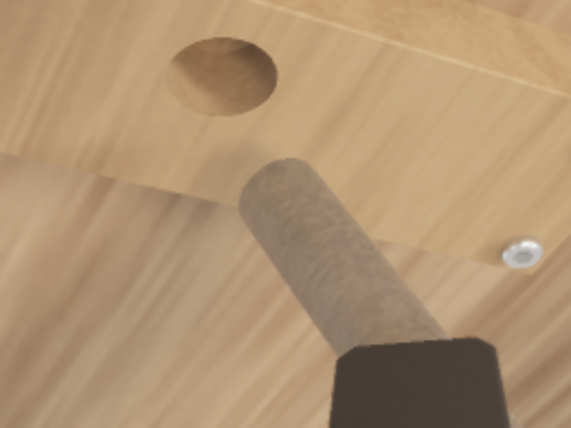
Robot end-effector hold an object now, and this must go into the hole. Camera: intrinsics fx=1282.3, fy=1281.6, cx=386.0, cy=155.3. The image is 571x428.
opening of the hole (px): (222, 78)
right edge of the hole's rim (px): (277, 75)
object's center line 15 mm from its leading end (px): (331, 265)
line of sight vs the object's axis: 43°
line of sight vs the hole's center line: 45°
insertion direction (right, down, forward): [-0.11, -0.74, 0.66]
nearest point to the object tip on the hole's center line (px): (225, 154)
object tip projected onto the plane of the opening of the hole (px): (269, 114)
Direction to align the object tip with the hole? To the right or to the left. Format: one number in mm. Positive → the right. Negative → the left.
-5.5
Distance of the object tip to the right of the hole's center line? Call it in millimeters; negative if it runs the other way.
+5.5
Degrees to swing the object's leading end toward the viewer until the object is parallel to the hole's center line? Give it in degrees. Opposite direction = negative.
+12
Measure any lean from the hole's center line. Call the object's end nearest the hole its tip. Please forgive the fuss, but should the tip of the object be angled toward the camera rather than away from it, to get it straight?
Yes
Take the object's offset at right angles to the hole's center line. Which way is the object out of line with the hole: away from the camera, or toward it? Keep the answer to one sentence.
It is out of line away from the camera.
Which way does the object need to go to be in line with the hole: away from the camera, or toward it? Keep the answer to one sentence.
It needs to go toward the camera.
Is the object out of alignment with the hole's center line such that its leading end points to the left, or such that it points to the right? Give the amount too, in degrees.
left, 21°
